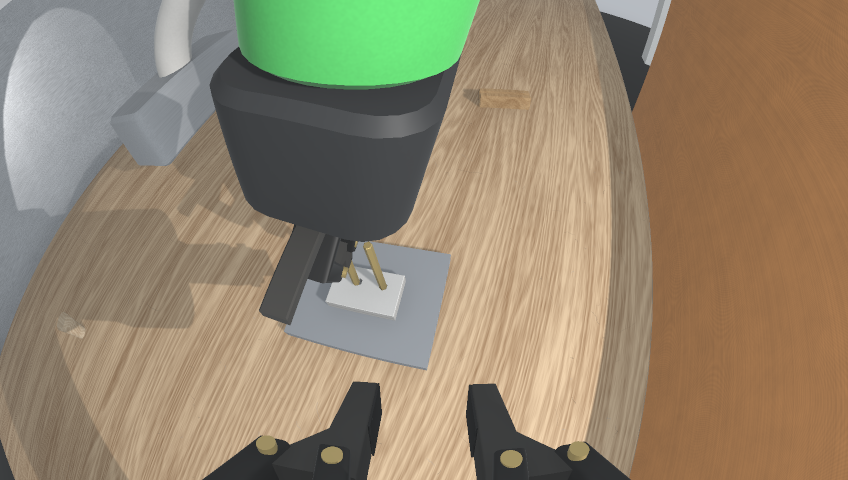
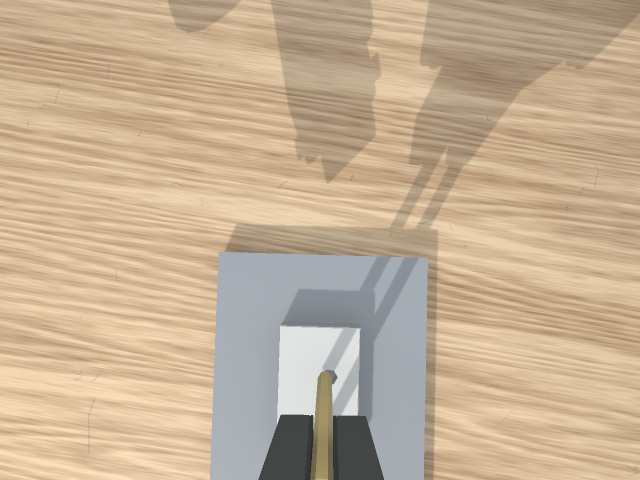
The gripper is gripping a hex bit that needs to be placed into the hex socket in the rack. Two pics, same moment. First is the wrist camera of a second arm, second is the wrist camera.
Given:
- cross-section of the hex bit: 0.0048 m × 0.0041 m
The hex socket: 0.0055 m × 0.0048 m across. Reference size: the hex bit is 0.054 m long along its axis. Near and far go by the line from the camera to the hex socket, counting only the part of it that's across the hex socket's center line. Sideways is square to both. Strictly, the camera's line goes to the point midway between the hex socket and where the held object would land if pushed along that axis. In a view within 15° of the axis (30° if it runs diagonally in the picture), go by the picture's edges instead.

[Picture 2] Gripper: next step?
Swing the hex bit's rear end 4° toward the camera, pivoting on its tip. Move the hex bit 1.6 mm right. Then guide it straight in.
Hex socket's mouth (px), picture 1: (358, 281)
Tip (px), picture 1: (356, 282)
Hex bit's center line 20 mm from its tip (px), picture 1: (350, 267)
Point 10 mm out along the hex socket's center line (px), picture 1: (354, 274)
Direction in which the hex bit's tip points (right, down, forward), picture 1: [-0.01, 0.53, 0.85]
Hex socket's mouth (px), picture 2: (329, 377)
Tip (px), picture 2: (324, 377)
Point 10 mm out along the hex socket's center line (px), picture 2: (329, 387)
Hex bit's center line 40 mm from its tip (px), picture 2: (322, 447)
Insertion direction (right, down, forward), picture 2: [0.02, 0.03, 1.00]
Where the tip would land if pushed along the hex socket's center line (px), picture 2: (324, 375)
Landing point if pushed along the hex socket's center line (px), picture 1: (356, 283)
